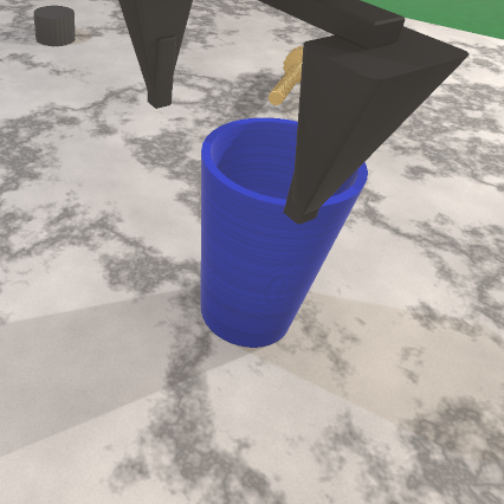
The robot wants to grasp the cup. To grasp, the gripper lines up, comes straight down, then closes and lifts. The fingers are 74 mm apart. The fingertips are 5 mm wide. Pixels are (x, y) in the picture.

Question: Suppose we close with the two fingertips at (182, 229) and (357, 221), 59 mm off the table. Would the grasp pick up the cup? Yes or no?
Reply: Yes
